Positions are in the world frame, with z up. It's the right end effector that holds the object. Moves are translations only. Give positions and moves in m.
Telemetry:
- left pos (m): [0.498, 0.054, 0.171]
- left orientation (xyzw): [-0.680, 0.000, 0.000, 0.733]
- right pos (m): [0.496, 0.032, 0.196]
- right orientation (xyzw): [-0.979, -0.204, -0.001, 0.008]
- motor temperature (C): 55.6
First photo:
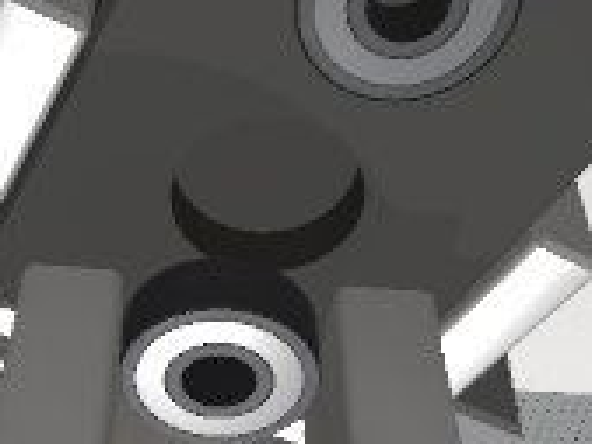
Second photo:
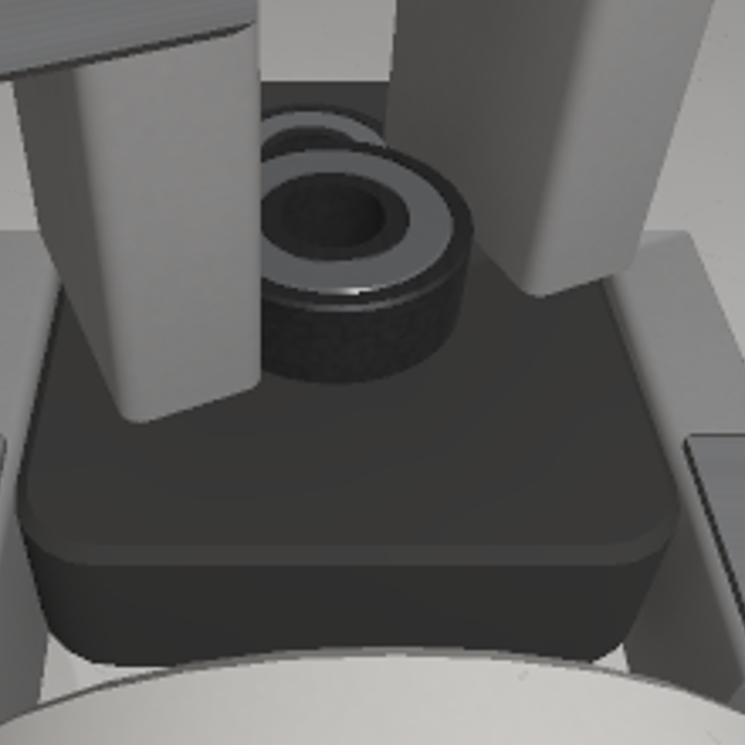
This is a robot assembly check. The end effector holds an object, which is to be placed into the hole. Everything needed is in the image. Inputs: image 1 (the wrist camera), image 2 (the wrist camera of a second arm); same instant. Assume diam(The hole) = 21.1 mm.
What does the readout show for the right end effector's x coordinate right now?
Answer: 0.496 m
